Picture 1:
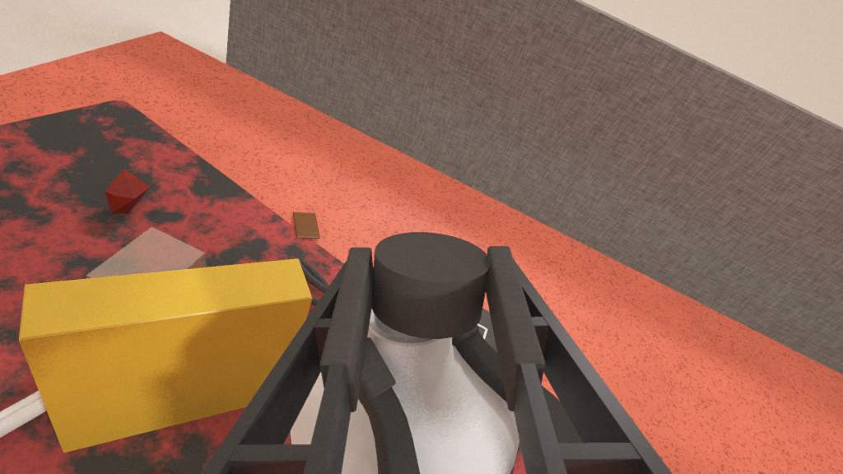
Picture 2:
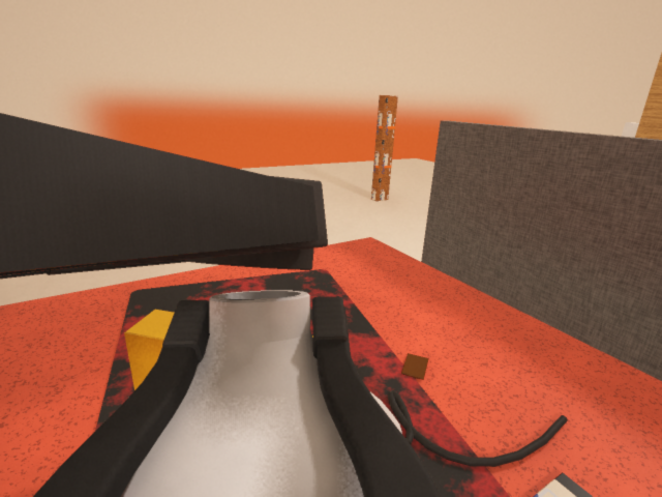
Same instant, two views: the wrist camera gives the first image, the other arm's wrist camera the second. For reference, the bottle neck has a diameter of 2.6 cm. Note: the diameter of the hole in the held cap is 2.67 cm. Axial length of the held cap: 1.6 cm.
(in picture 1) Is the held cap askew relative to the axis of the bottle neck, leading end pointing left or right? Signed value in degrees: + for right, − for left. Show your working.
Leading end at (426, 306)
10 mm back along its center line: (430, 274)
If it were straight, that would be at (428, 275)
The difference has a component of 2.3 px right
At about 3.76 px/mm, that's 2.3 / 3.76 = 0.6 mm
Its tail end leans asin(0.6 / 10) = 3° that way, so its leading end points left
Answer: -3

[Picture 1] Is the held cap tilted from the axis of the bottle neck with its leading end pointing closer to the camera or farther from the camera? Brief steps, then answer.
Leading end at (426, 306)
10 mm back along its center line: (430, 274)
If it were straight, that would be at (428, 275)
The difference has a component of 1.5 px farther from the camera
At about 1.98 px/mm, that's 1.5 / 1.98 = 0.8 mm
Its tail end leans asin(0.8 / 10) = 5° that way, so its leading end points closer to the camera
Answer: Closer

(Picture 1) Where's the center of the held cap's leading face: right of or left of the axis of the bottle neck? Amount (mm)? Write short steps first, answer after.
Leading end at (426, 306), bottle neck at (409, 315)
Gap along the axis ≈ 7.9 mm
Pushed straight on, it lands at (425, 329)
Its miss has a component of 15.8 px right
Scale that way ≈ 3.46 px/mm
Offset = 15.8 / 3.46 = 4.6 mm
Answer: Right, 4.6 mm

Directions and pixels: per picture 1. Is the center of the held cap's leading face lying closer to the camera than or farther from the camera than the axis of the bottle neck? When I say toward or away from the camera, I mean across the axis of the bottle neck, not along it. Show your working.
Picture 1: leading end at (426, 306), bottle neck at (409, 315)
Picture 2: leading end at (250, 265), bottle neck at (260, 294)
Let g be the gap along the axis, d the offset away from picture 1's camera, and s the offset to the right in picture 1
s ≈ 4.6 mm
In picture 1 it looks 2.5 mm out along the axis: 0.8 g + 0.6 d - 0.01 s = 2.5
In picture 2 it looks -2.3 mm across the axis (right is positive): 0.8 d + 0.6 s = -2.3
Solving: g = 7.9 mm, d = -6.3 mm
Answer: Closer
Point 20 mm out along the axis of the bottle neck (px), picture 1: (411, 256)
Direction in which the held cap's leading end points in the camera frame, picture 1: [-0.10, 0.92, 0.38]
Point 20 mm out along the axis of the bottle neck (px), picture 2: (259, 219)
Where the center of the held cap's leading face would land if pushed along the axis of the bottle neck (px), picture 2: (251, 297)

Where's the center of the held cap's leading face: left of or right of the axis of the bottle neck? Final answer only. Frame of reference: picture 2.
Left
